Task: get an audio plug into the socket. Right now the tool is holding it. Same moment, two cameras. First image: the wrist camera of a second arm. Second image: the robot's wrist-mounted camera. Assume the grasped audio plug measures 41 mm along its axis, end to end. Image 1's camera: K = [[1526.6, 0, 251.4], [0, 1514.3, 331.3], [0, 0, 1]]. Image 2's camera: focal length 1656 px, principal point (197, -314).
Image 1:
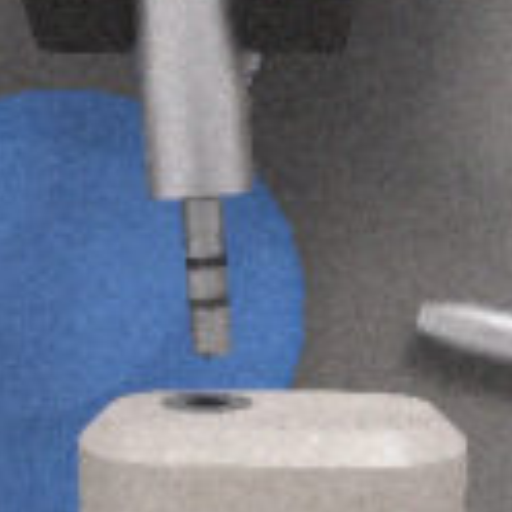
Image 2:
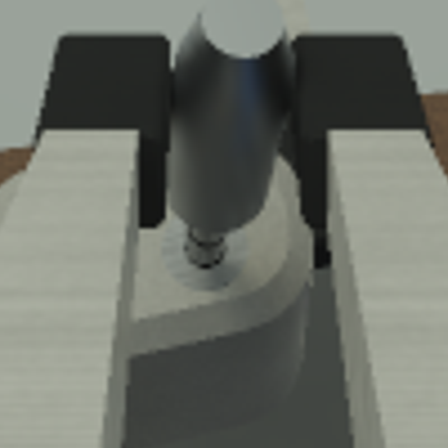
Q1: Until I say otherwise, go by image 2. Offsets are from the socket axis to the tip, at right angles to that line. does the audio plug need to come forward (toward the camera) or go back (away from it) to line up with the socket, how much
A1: back, 1.5 mm

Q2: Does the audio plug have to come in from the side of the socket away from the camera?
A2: No

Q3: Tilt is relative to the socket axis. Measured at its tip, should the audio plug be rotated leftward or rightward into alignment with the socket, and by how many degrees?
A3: Rightward, 4°

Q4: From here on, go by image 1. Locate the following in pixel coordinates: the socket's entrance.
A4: (206, 402)

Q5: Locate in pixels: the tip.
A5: (212, 354)

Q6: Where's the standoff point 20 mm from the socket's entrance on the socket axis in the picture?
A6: (207, 169)

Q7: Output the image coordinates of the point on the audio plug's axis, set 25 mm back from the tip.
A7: (192, 62)

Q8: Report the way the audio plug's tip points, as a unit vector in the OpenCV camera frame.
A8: [0.06, 0.99, 0.15]

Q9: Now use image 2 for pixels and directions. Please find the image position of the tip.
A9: (203, 247)

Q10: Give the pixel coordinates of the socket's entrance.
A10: (205, 248)

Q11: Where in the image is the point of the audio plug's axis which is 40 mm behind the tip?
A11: (242, 25)

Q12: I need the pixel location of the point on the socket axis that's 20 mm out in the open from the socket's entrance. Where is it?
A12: (203, 153)

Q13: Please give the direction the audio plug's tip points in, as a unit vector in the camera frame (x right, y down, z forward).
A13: [-0.07, 0.65, 0.75]

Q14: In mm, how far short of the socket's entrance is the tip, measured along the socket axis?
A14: 3.9 mm

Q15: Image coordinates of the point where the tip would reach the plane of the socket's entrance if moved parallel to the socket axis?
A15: (204, 264)

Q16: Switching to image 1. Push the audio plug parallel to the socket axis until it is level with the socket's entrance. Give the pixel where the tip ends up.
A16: (212, 399)
